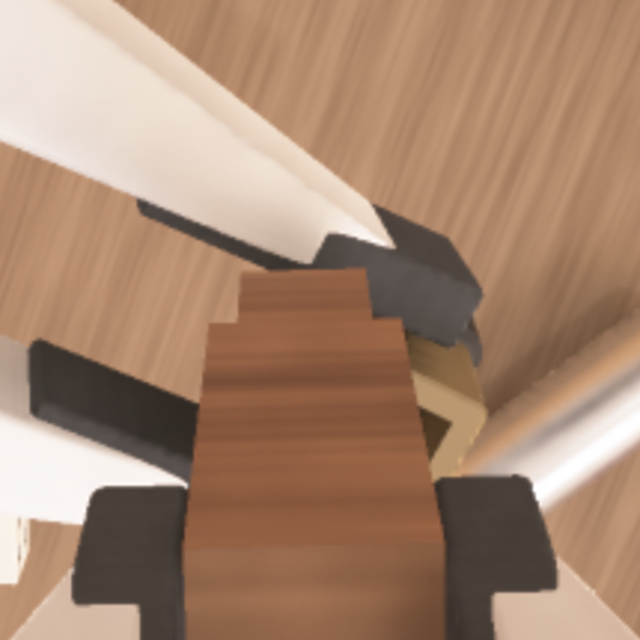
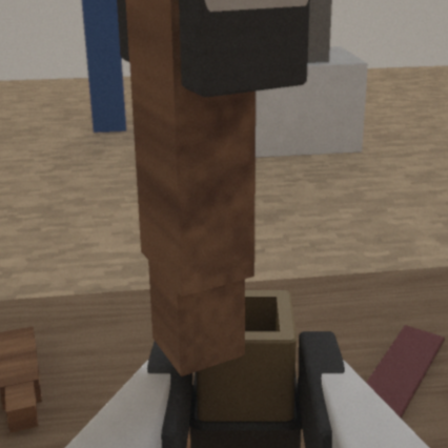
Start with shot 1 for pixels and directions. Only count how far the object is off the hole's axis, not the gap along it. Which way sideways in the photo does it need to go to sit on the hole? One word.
right
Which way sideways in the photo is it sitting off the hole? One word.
left
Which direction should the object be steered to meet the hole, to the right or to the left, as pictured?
It should be steered to the right.
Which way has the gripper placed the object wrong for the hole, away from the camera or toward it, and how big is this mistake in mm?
Toward the camera, 12.9 mm.
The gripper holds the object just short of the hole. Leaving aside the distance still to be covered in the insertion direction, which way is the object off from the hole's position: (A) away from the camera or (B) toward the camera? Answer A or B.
B
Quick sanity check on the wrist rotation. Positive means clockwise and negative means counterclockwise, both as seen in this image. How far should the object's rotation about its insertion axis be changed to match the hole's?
29°
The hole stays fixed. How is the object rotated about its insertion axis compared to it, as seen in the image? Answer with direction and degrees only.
counterclockwise 29 degrees
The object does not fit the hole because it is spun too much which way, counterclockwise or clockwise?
counterclockwise
